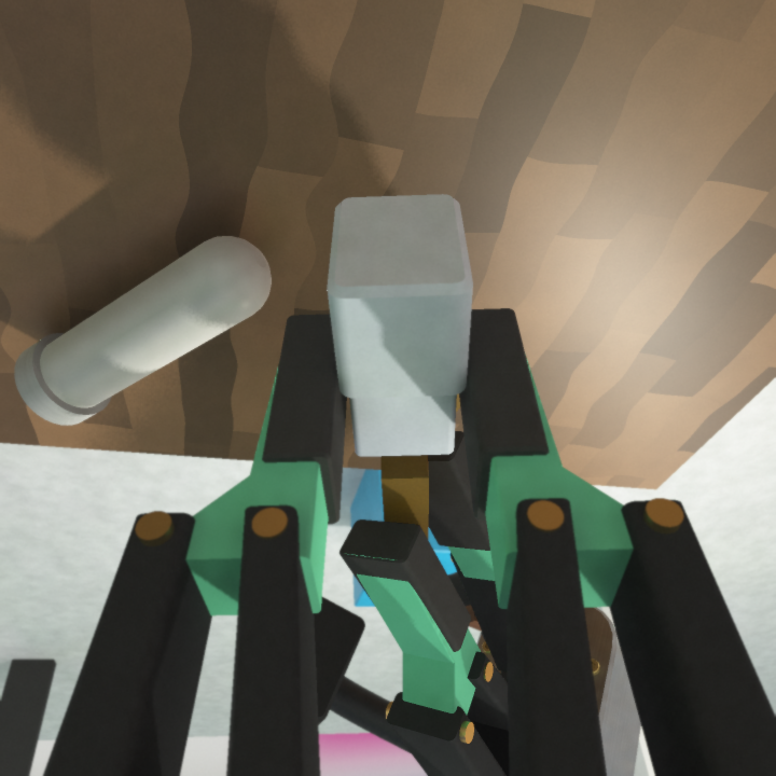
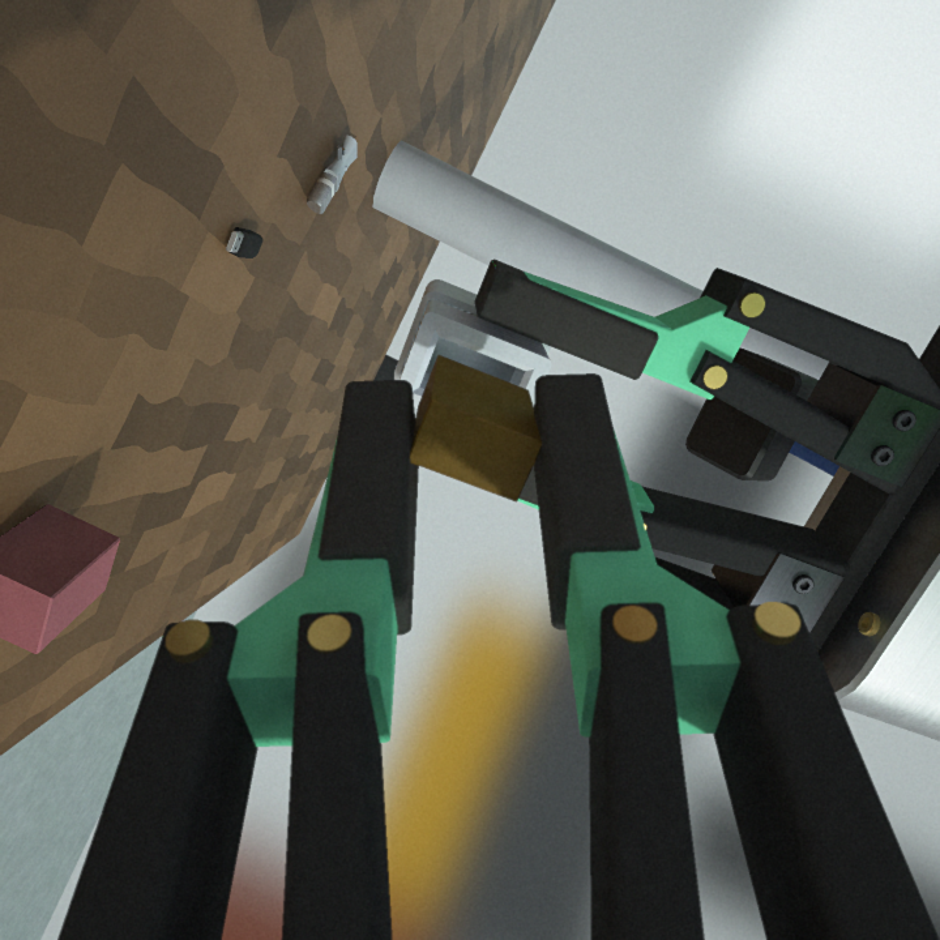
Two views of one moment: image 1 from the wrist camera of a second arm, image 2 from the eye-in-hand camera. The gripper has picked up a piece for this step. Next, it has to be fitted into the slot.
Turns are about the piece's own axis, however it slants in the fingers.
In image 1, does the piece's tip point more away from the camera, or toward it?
toward

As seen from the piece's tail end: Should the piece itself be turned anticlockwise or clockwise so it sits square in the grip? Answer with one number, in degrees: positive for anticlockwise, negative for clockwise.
+24
